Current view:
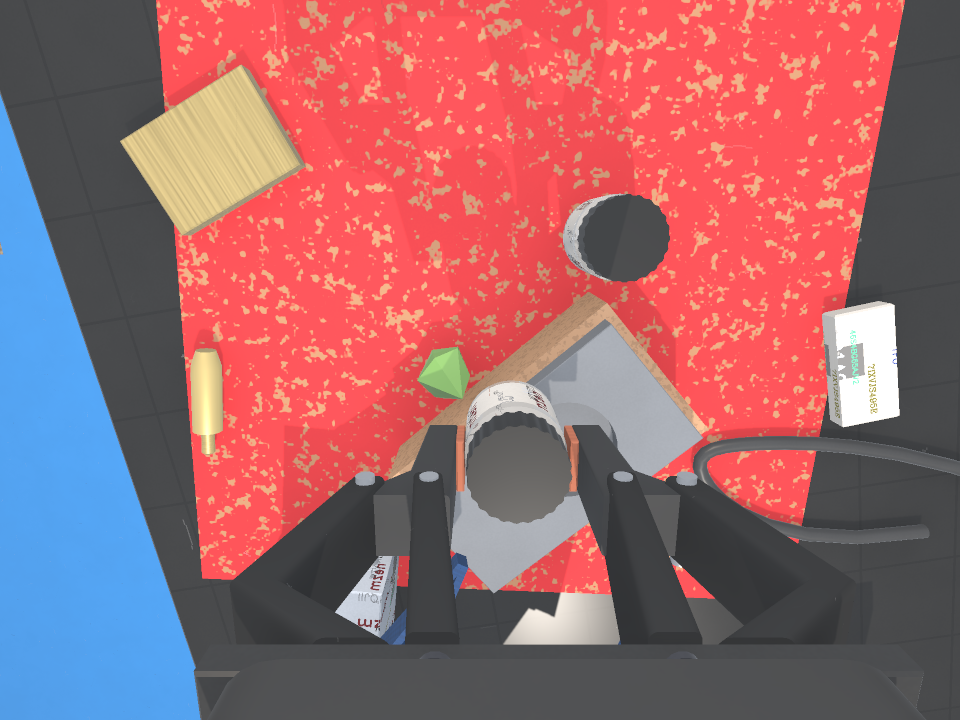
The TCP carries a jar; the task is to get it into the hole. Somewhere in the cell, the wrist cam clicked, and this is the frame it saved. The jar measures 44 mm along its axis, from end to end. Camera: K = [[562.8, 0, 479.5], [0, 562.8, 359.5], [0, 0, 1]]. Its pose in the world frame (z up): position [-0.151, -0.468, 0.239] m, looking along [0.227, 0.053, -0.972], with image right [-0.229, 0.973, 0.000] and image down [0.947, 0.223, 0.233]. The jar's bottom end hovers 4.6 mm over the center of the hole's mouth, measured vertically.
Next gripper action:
Move the jar 16.8 mm right and 18.4 mm away from the camera. Then push it straight in.
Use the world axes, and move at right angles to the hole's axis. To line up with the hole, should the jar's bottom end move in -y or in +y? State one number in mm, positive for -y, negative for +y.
-23.6
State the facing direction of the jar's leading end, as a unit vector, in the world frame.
[0.00, 0.00, -1.00]
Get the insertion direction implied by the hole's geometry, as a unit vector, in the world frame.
[0.00, 0.00, -1.00]
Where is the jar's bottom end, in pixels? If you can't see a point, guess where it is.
[510, 421]
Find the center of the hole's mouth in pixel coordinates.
[567, 450]
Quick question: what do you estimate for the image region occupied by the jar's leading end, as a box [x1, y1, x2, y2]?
[472, 384, 548, 456]
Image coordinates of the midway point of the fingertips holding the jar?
[514, 448]
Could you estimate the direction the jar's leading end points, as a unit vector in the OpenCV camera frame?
[0.00, -0.23, 0.97]
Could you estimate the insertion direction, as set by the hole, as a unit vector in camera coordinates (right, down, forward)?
[0.00, -0.23, 0.97]
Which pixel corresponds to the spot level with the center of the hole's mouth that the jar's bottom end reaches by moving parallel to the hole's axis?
[509, 416]
